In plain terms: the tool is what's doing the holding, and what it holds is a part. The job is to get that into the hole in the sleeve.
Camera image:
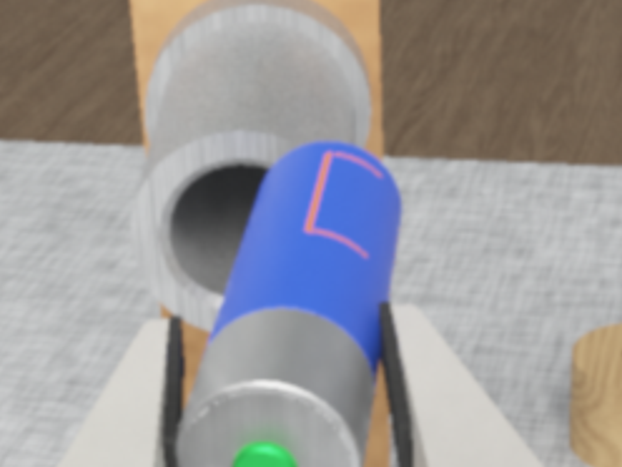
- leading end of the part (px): (330, 207)
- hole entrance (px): (242, 237)
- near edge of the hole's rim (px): (246, 167)
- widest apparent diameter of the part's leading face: 144 px
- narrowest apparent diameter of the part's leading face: 131 px
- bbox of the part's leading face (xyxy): [259, 140, 401, 272]
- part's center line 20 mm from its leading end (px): (308, 294)
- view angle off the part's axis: 24°
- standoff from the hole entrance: 6.7 mm
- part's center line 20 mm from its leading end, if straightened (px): (328, 298)
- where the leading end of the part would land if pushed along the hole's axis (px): (330, 181)
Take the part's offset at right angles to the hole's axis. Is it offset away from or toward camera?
Toward
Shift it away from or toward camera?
Away
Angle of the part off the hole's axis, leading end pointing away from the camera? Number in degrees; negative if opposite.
1
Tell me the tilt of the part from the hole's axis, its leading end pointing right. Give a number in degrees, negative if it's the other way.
5
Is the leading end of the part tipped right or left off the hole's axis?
right
